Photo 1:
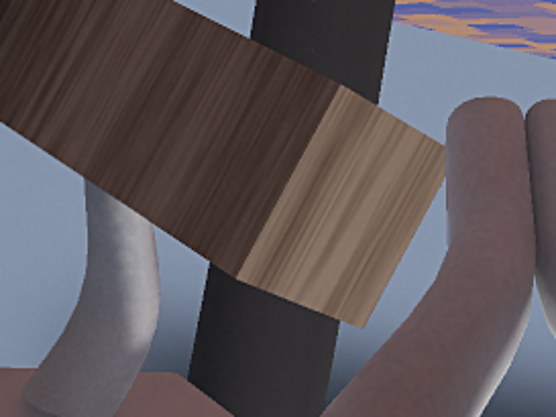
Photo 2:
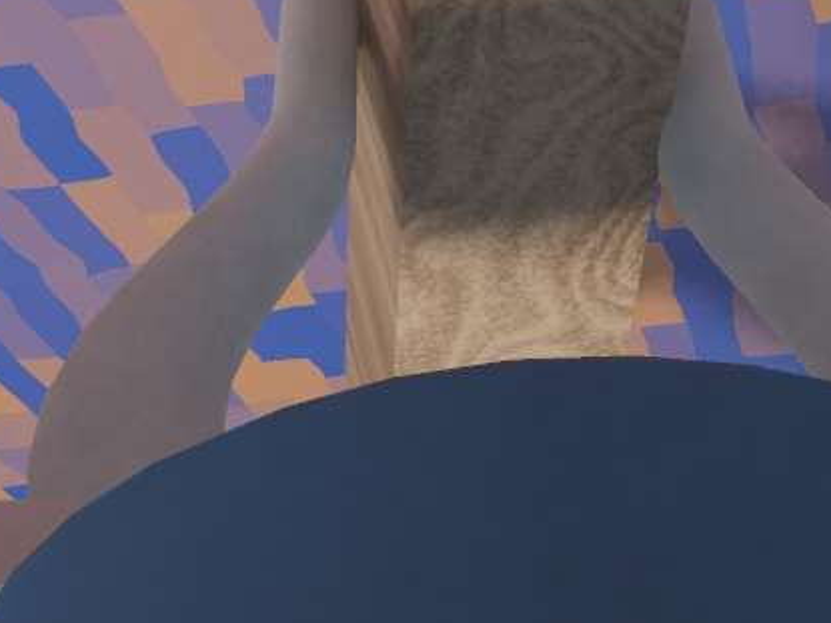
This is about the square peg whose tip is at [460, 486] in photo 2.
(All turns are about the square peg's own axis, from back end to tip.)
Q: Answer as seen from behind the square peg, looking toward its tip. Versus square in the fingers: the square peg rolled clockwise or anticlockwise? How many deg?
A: anticlockwise, 12°
